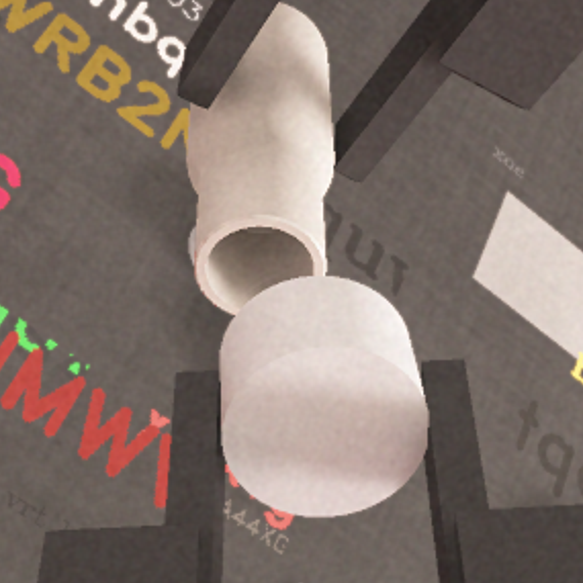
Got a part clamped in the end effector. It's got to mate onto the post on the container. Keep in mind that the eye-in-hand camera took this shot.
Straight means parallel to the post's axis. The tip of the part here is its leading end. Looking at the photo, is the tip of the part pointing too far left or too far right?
It's pointing too far left.

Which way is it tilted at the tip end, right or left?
left

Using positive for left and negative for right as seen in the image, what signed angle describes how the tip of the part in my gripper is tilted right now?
3°

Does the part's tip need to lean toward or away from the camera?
It needs to lean toward the camera.

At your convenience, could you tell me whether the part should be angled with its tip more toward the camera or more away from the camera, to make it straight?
Toward

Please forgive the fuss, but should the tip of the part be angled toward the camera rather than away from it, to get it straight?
Yes

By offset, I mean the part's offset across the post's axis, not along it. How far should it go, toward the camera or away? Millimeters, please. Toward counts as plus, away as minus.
-1 mm

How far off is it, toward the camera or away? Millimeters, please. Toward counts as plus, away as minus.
+1 mm

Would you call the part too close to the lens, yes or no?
Yes

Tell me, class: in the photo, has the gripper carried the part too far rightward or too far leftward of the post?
It has carried it too far rightward.

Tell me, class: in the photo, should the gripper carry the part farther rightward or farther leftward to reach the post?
It should carry it farther leftward.

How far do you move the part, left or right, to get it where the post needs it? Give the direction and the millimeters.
7 mm left
